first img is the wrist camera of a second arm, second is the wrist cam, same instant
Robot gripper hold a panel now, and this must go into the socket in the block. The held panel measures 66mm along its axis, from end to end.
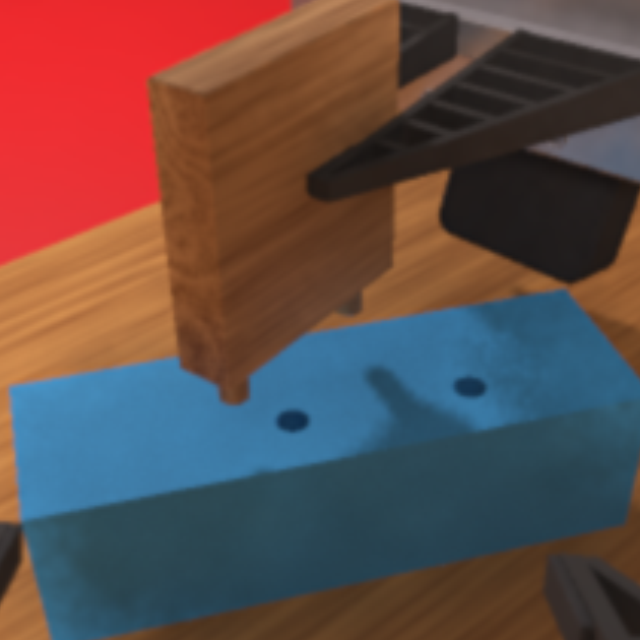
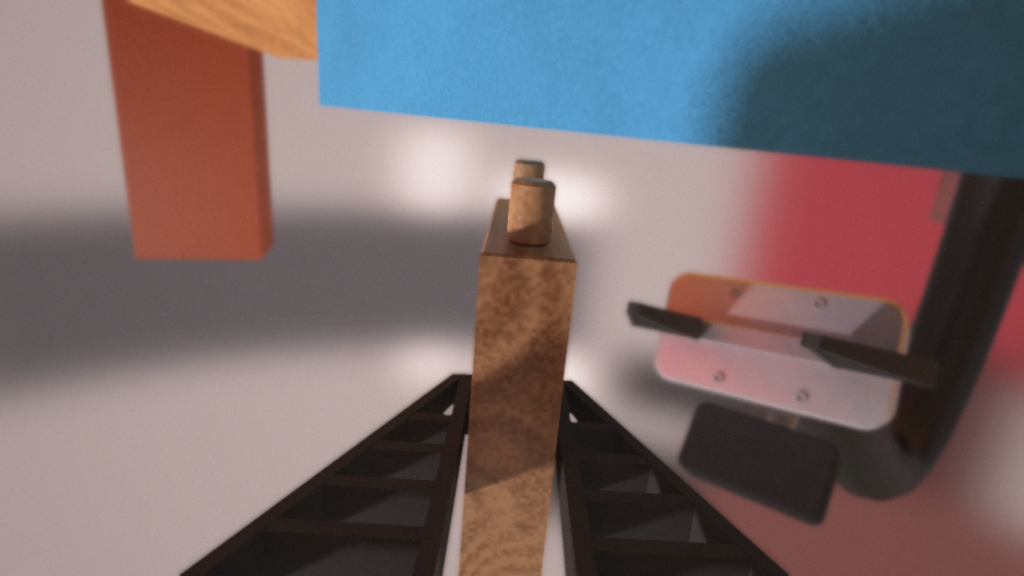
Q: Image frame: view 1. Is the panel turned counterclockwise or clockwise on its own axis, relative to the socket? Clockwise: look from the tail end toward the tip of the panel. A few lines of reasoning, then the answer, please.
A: Across its tip, its midline runs from (283, 347) to (305, 356)
Matched to the socket, that would run from (290, 343) to (298, 360)
So it's rolled about 37° counterclockwise
So: counterclockwise

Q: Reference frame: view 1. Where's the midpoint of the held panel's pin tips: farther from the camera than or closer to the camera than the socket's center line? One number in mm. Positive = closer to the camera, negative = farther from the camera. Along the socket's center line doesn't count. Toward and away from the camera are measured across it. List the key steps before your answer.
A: View 1: tip at (294, 351), socket at (382, 403)
View 2: tip at (531, 168), socket at (658, 131)
Let g be the gap along the axis, d the offset away from view 1's camera, and s the offset to the right in view 1
s ≈ -17.7 mm
In view 1 it looks 10.0 mm out along the axis: 0.77 g + 0.64 d + 0.03 s = 10.0
In view 2 it looks 7.1 mm out along the axis: 1.0 g + 0.02 d + 0.01 s = 7.1
Solving: g = 7.1 mm, d = 7.9 mm
So: -7.9

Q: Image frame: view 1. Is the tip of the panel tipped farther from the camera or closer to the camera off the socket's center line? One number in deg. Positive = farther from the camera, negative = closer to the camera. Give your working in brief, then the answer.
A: If it were straight, the panel would be seen about 53° from end-on
It's seen about 54° from end-on
Its tail end leans 54 - 53 = 1° farther from the camera, so its tip points closer to the camera
So: -1
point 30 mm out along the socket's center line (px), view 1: (385, 278)
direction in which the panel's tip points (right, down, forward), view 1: [0.04, 0.80, 0.60]
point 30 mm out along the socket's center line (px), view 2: (634, 315)
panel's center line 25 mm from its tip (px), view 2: (518, 312)
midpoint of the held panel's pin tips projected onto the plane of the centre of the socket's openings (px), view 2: (534, 123)
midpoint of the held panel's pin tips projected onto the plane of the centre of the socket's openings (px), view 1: (295, 379)

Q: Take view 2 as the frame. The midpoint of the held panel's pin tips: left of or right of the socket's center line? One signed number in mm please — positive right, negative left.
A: -19.3
